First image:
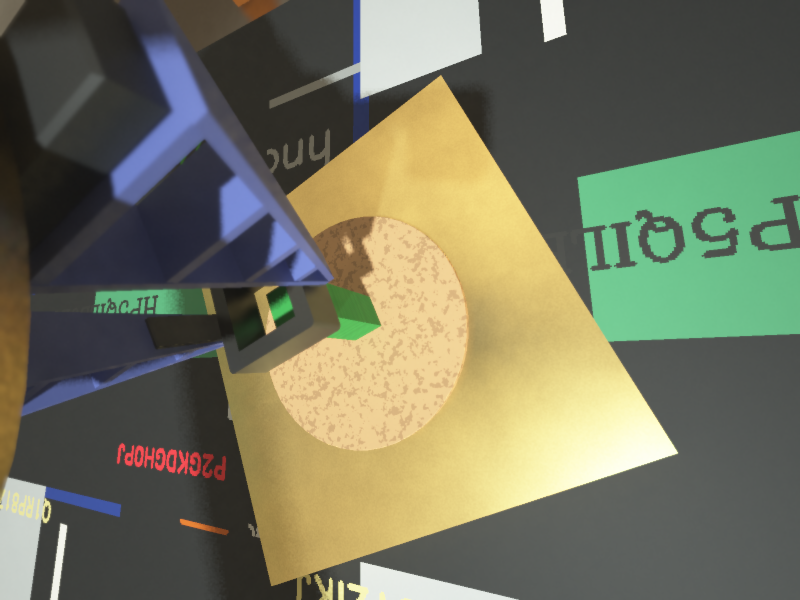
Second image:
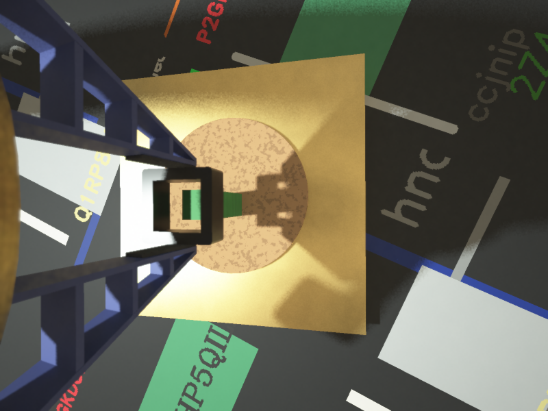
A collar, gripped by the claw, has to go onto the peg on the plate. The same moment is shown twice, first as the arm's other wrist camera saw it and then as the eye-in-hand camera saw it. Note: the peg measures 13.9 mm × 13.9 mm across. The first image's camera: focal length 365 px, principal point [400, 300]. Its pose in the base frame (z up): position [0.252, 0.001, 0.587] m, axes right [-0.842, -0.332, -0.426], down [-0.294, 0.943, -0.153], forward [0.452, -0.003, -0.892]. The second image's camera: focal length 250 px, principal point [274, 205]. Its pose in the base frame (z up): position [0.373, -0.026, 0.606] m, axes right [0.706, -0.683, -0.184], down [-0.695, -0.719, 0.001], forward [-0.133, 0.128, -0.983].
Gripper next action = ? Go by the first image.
It's lined up and straight, so guide it straight on.
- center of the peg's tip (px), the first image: [287, 303]
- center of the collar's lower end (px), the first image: [287, 306]
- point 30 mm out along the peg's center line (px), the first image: [199, 284]
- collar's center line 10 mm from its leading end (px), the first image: [262, 301]
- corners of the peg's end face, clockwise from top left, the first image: [265, 294], [297, 273], [310, 312], [277, 332]
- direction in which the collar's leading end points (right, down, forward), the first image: [0.42, 0.15, 0.89]
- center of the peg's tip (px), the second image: [196, 204]
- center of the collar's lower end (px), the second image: [191, 205]
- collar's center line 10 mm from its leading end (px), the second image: [179, 206]
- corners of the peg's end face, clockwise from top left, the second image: [182, 189], [210, 189], [210, 219], [182, 219]
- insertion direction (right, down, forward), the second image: [0.18, 0.00, 0.98]
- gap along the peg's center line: 1.3 mm
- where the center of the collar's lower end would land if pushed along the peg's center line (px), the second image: [192, 205]
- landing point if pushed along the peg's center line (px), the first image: [289, 306]
